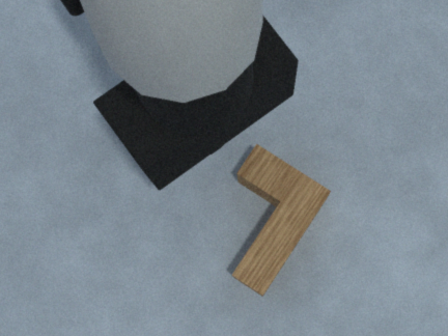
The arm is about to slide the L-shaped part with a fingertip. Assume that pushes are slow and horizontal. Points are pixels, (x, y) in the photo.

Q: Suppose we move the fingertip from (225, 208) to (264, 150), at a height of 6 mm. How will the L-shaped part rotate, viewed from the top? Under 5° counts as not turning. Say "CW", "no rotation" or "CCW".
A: CW
